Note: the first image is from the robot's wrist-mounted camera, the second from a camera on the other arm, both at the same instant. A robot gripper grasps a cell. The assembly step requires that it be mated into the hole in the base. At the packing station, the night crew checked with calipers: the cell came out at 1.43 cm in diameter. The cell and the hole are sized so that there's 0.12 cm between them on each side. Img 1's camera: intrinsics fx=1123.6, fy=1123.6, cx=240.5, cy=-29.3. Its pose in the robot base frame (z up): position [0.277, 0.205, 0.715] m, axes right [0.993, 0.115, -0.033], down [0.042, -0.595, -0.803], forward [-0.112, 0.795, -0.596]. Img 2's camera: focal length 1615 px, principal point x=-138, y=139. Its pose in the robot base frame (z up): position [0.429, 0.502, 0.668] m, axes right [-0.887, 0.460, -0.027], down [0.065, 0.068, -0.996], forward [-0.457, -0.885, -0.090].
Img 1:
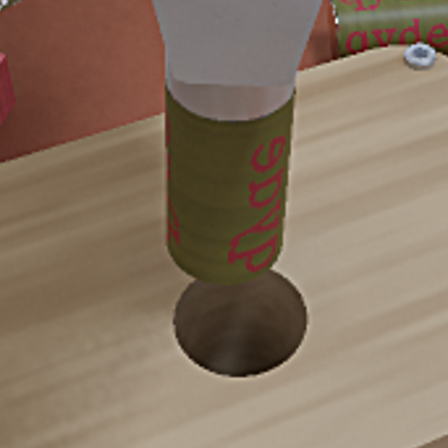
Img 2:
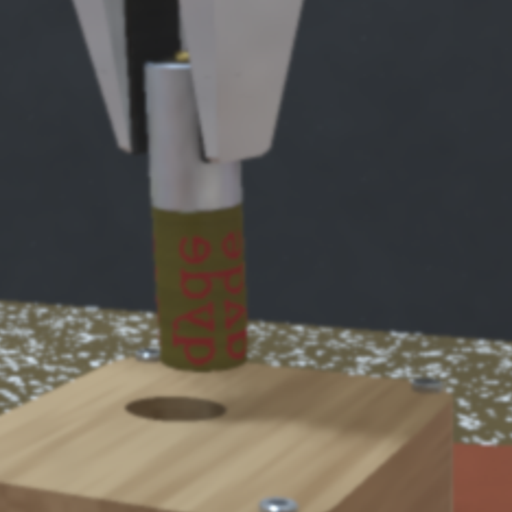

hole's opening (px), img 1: x=240, y=317
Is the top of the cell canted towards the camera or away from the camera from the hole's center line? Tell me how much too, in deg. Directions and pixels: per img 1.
1° away
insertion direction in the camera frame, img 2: [0.03, 1.00, 0.09]
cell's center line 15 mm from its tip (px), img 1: x=227, y=152
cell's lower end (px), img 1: x=224, y=239
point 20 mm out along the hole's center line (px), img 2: x=174, y=290
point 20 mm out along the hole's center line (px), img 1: x=234, y=208
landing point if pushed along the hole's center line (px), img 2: x=204, y=412
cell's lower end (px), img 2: x=204, y=361
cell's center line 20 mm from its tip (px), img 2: x=198, y=242
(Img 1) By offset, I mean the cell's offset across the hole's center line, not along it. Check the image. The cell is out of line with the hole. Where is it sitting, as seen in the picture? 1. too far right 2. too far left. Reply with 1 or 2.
2
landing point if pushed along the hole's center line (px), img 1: x=227, y=285
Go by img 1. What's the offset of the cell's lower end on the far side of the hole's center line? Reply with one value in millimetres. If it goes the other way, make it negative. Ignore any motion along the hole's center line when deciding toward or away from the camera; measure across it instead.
5.1
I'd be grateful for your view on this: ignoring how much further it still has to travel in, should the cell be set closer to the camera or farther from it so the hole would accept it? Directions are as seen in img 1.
closer
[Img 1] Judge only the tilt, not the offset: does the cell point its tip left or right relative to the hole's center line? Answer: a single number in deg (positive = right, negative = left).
-4
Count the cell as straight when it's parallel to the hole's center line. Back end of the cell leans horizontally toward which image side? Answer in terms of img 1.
Right
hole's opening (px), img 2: x=175, y=408
